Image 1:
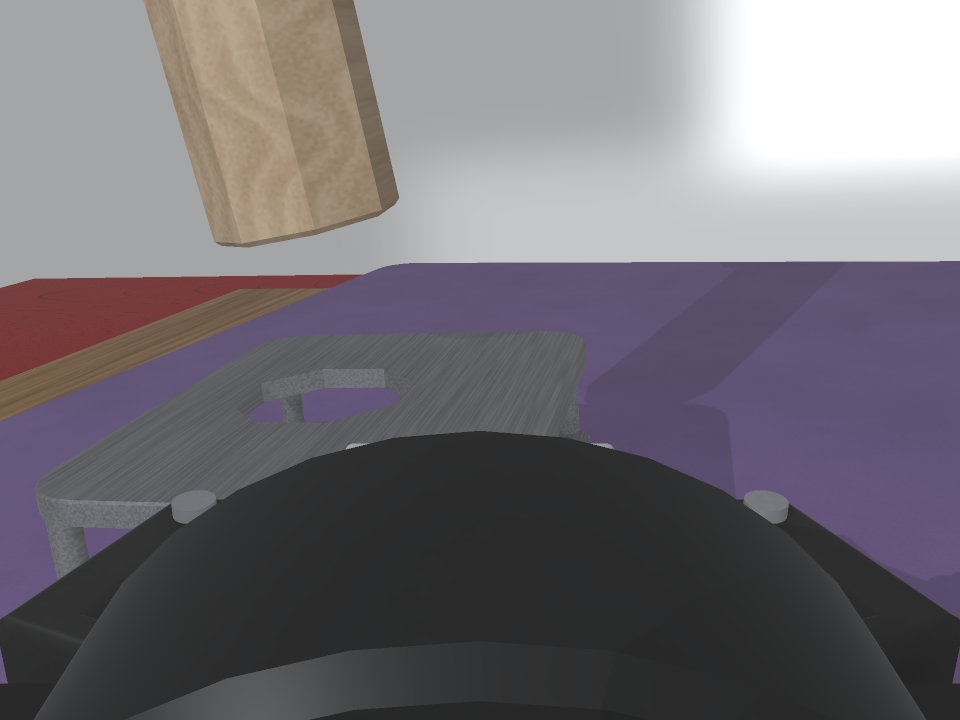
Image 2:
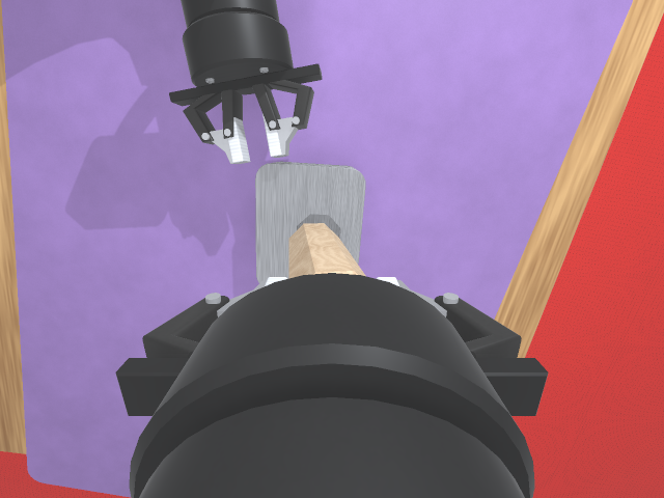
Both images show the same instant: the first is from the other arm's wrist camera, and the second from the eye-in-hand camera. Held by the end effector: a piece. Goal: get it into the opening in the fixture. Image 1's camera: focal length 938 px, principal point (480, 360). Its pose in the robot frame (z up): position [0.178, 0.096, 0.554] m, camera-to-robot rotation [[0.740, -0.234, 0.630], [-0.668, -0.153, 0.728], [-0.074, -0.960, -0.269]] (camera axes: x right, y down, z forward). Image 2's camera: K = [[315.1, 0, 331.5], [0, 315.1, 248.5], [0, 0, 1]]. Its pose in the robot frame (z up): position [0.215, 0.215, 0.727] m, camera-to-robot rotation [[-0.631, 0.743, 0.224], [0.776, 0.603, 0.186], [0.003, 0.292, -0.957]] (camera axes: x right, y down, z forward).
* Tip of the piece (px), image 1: (309, 224)
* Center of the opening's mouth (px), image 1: (323, 393)
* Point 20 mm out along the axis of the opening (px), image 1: (311, 289)
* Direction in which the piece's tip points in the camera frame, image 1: [0.20, 0.94, 0.29]
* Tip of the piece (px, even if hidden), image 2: (314, 247)
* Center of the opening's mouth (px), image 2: (318, 236)
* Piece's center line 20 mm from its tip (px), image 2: (316, 255)
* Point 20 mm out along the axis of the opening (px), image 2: (317, 243)
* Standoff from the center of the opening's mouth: 32.0 mm
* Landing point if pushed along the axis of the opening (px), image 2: (316, 234)
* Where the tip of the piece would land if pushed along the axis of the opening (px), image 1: (330, 394)

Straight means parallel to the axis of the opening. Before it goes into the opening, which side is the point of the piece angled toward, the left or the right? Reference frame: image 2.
It's angled toward the left.

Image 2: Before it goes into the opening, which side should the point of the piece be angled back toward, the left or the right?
It should be angled back toward the right.

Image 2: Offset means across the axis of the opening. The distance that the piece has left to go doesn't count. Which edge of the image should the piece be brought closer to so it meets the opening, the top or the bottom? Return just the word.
bottom

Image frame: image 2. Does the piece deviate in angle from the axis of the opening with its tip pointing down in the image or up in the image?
Down

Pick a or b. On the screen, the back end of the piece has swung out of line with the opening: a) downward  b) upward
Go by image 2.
b

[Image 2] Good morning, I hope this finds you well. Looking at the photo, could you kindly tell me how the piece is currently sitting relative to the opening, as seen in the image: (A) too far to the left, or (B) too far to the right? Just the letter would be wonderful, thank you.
A

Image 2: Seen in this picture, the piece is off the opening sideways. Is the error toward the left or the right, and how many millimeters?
Toward the left, 1.6 mm
